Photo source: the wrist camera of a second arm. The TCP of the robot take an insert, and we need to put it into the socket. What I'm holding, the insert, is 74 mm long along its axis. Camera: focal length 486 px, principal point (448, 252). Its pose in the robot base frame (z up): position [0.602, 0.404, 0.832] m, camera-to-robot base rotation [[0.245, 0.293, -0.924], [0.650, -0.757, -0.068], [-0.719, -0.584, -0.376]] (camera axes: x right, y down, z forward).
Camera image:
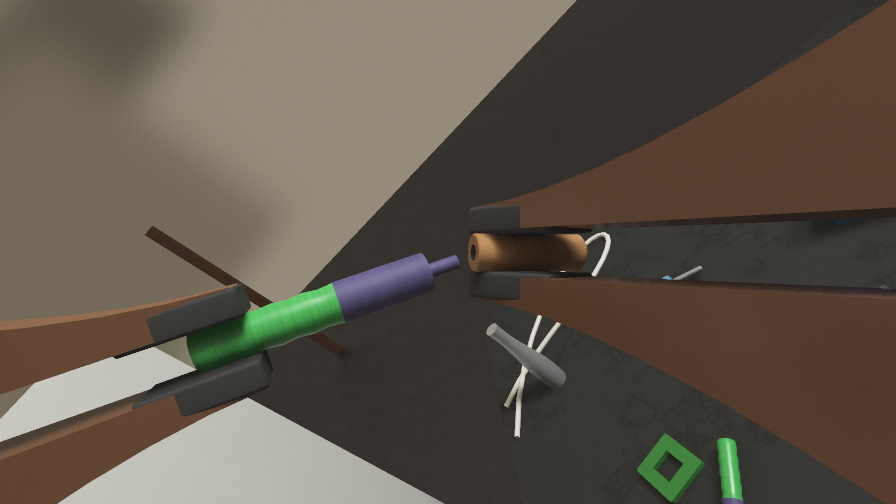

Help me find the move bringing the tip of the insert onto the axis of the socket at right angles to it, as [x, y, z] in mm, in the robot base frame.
[6.5, 3.8, 2.9]
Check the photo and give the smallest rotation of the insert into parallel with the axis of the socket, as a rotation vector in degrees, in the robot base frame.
[-17, -6, -4]
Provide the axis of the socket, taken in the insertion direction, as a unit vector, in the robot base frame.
[0.00, 0.61, -0.79]
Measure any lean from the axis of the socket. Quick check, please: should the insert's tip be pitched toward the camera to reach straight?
Yes
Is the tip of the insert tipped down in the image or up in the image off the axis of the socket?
up
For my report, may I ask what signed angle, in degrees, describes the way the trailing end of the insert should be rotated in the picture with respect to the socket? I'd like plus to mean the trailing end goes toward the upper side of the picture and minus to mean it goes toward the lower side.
+18°
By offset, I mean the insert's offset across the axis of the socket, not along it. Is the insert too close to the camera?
No.
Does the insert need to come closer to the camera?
Yes.
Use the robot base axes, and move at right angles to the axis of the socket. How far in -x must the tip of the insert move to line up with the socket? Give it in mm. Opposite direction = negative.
-6.5
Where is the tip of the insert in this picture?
(456, 261)
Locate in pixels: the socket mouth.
(473, 252)
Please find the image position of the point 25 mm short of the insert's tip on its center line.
(377, 289)
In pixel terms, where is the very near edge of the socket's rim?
(475, 252)
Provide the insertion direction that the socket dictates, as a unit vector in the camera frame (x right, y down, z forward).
[0.97, 0.00, 0.26]
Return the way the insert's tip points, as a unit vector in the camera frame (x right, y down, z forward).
[0.91, -0.31, 0.28]
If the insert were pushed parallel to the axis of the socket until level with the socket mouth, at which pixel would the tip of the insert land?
(465, 261)
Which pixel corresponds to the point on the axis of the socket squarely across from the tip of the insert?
(464, 252)
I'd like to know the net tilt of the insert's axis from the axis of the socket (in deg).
18
